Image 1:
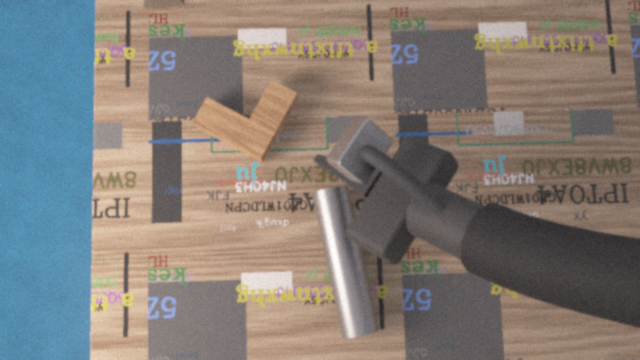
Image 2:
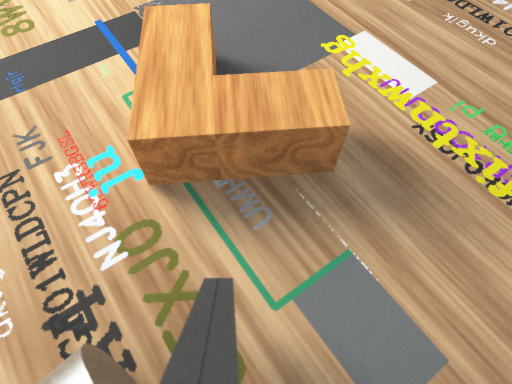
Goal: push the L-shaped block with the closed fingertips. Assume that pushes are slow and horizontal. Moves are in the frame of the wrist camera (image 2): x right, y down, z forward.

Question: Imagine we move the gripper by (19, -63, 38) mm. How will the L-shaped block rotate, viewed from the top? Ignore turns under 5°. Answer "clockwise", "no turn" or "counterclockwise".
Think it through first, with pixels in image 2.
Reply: The push goes from (219, 286) to (275, 106).
In image 2, it goes mostly up.
The center of mass is at (214, 101).
The push's line passes right of the center of mass.
Pushing up, right of the center of mass, turns it counterclockwise.
Answer: counterclockwise
